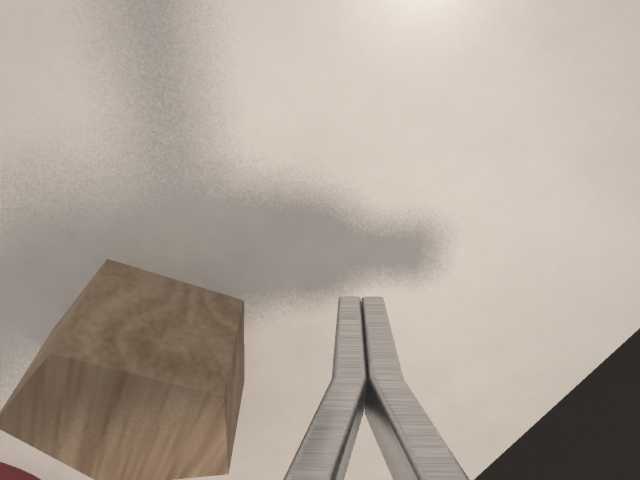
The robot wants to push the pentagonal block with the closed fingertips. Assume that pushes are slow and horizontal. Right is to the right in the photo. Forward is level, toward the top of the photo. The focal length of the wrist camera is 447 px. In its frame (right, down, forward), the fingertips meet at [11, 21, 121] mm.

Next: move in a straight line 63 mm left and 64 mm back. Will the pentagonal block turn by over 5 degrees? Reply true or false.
true

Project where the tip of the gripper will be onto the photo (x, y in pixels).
[174, 439]

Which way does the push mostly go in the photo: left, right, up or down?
left

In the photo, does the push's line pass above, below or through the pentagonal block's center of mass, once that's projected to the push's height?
Below it

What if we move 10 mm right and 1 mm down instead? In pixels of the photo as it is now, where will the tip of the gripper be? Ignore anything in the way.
[397, 314]

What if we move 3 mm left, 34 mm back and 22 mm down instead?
[342, 338]
